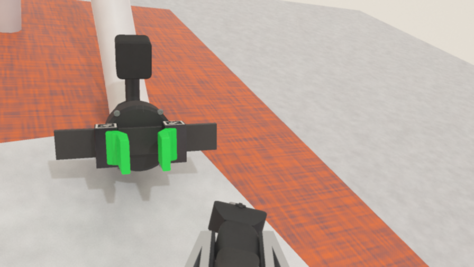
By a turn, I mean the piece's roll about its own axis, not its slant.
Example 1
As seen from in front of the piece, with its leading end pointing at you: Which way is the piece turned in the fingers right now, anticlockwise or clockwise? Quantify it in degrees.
Anticlockwise, 13.2 deg
